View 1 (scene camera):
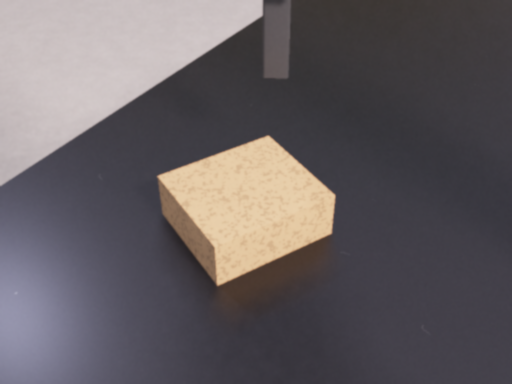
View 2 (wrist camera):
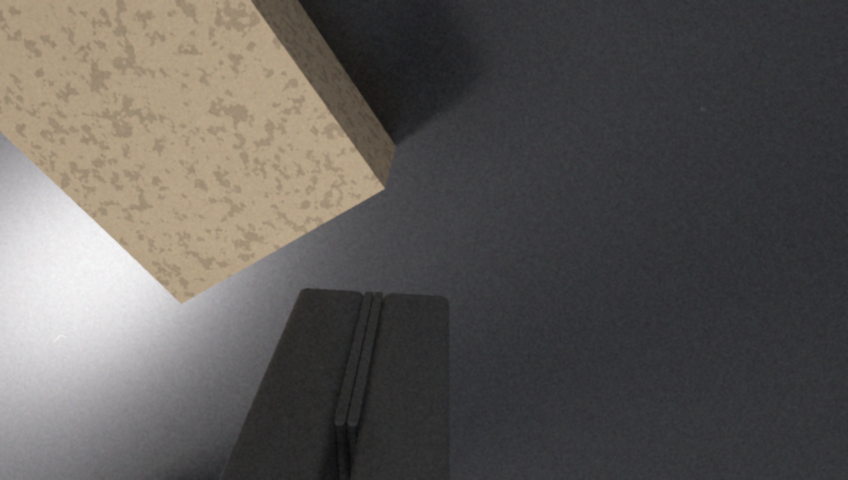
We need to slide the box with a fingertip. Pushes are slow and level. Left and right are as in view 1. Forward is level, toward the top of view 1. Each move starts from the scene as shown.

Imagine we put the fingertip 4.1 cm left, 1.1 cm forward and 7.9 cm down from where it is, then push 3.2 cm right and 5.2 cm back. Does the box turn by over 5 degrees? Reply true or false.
true

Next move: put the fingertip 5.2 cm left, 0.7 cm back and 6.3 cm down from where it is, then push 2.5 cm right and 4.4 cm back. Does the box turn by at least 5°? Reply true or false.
false

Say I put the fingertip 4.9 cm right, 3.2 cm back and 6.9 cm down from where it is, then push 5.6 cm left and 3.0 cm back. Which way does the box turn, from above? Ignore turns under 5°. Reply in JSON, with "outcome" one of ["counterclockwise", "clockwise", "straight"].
{"outcome": "clockwise"}

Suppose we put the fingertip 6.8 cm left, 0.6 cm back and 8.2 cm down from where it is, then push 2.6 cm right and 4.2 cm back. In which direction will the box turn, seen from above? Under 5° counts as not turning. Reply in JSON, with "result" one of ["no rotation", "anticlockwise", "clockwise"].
{"result": "anticlockwise"}

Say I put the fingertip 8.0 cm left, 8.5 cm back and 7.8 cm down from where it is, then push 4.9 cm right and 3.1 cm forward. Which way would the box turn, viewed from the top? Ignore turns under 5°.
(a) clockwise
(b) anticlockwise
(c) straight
a

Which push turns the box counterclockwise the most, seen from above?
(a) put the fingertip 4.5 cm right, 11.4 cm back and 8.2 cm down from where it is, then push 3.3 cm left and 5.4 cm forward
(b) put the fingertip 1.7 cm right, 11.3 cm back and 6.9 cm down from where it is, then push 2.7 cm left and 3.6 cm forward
(a)

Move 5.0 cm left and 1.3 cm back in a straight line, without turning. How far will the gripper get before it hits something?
All the way

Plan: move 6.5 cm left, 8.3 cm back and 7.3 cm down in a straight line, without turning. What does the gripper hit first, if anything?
The box

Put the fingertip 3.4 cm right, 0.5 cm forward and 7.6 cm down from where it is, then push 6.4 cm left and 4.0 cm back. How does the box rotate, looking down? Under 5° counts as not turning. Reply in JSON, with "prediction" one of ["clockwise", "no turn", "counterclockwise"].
{"prediction": "counterclockwise"}

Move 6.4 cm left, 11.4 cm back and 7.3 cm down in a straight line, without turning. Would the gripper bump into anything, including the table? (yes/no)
yes

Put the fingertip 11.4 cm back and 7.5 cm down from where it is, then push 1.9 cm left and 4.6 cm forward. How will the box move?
It slides along with almost no turn.

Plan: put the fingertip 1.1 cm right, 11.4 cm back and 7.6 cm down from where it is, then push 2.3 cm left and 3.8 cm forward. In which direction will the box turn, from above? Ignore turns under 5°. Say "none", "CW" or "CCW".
none

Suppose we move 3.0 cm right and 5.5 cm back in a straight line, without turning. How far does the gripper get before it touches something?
All the way
